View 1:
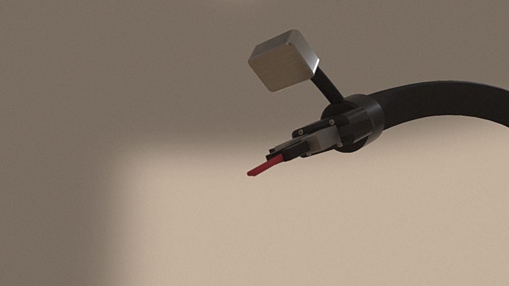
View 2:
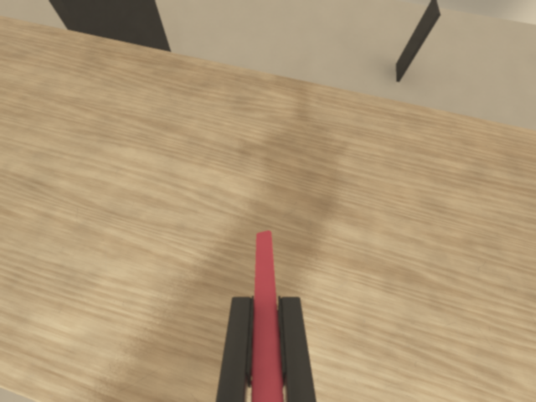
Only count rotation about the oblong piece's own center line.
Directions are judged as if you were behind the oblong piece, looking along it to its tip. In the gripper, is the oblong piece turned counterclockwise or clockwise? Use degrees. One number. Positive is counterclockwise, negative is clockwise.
15
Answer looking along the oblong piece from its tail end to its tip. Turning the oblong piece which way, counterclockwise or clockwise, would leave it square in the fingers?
clockwise
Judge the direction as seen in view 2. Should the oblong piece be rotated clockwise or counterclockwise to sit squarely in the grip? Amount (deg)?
15 degrees clockwise
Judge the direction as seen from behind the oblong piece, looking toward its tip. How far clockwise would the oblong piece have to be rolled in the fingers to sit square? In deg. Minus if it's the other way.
15
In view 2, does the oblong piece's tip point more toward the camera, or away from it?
away
